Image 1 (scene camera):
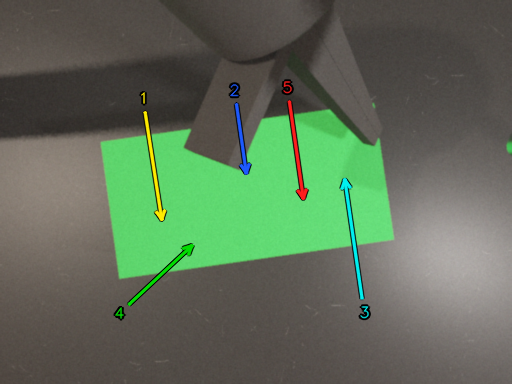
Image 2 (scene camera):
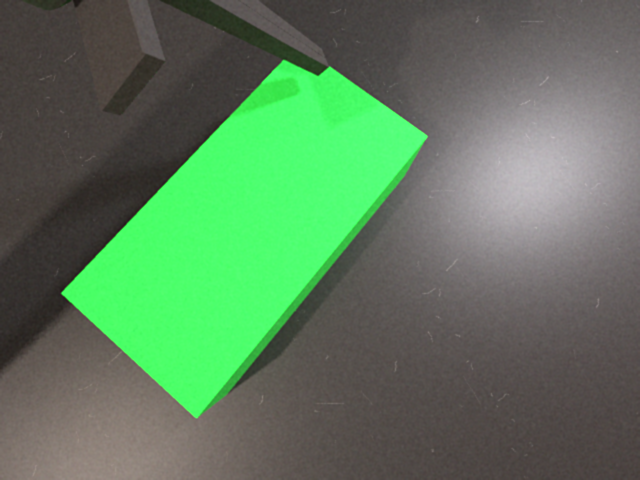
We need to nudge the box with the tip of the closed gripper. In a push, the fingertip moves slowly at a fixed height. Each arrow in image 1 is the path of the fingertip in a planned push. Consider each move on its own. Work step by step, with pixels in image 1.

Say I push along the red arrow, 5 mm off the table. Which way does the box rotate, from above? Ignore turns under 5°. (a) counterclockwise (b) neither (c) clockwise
Center of mass: (248, 191)
Path: (289, 101) to (303, 198)
Looking along the push, its line passes 46 mm left of the center of mass.
Pushing on the left turns it clockwise.
Answer: c

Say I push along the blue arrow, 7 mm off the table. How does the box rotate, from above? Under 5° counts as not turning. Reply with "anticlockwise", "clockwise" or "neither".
Center of mass: (248, 191)
Path: (236, 104) to (246, 172)
The line of the push goes through the center of mass.
That leaves almost no lever to turn it.
Answer: neither
